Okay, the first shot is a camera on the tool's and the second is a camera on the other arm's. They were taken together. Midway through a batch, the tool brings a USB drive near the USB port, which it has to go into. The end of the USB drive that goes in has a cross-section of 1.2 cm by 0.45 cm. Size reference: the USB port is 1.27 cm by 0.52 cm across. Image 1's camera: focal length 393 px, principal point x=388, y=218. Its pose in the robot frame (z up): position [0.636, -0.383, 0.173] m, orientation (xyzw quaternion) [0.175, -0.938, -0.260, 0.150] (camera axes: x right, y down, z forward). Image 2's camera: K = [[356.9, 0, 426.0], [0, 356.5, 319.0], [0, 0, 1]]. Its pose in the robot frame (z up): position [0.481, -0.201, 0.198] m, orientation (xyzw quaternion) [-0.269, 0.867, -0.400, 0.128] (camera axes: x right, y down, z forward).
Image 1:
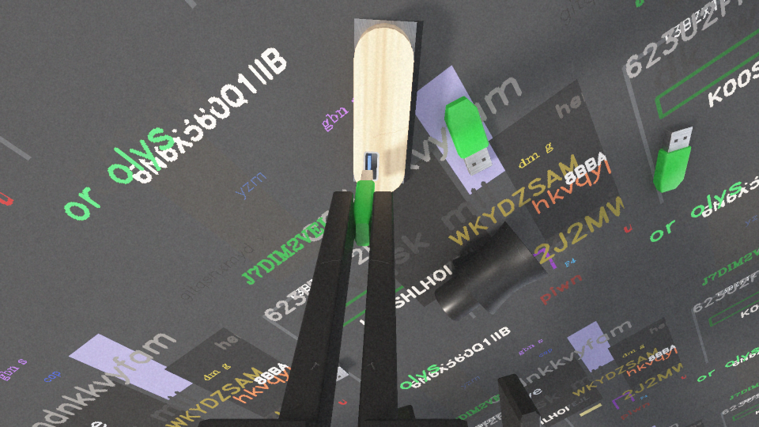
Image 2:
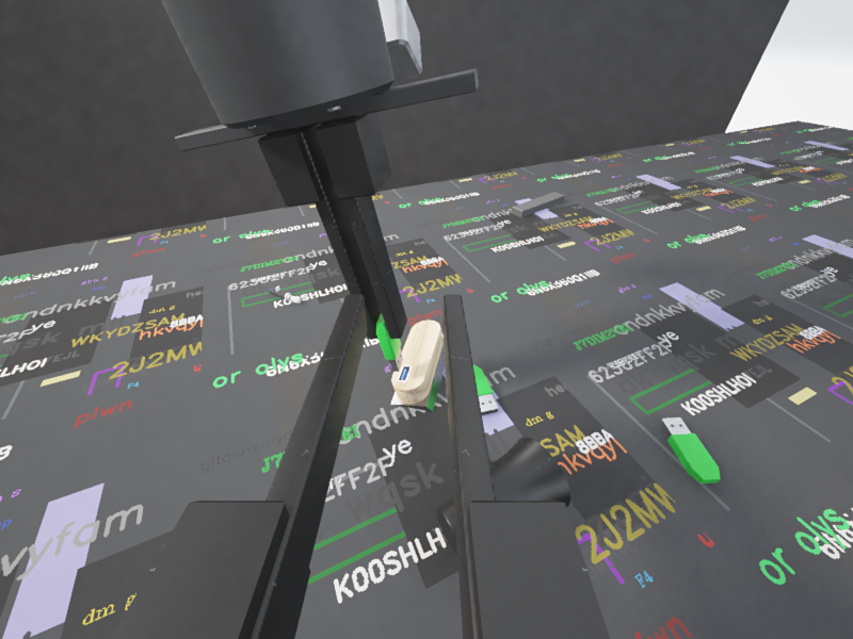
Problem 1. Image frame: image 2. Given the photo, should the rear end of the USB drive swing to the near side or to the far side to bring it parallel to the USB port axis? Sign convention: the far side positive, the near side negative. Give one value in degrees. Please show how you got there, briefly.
Leading end at x=398, y=365
30 mm back along its center line: x=386, y=329
If it were straight, that would be at x=386, y=329
The difference has a component of 0.1 px to the far side
At about 1.0 px/mm, that's 0.1 / 1.0 = 0.1 mm
Its rear end leans asin(0.1 / 30) = 0° that way
Answer: 0

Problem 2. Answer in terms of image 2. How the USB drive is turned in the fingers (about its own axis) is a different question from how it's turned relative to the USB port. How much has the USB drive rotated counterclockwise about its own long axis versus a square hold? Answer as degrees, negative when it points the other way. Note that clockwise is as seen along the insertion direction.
0

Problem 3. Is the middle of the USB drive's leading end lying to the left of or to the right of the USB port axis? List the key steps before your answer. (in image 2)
Leading end at x=398, y=365, USB port at x=404, y=373
Gap along the axis ≈ 10.6 mm
Pushed straight in, it lands at x=402, y=376
Its miss has a component of 3.2 px left
Scale that way ≈ 1.51 px/mm
Offset = 3.2 / 1.51 = 2.1 mm
Answer: Left
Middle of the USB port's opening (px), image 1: x=371, y=166
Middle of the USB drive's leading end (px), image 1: x=367, y=182
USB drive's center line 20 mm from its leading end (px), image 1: x=365, y=206
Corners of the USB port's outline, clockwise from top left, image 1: x=365, y=153, x=377, y=153, x=376, y=179, x=364, y=179
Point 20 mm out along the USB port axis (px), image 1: x=369, y=187
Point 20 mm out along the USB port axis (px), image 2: x=397, y=351
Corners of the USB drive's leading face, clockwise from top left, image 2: x=397, y=358, x=403, y=358, x=399, y=371, x=392, y=371
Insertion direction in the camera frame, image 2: [0.19, 0.78, 0.60]
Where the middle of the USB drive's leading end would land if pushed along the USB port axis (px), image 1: x=368, y=171

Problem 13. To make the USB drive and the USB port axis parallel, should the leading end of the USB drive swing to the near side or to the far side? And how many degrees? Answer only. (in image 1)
0°
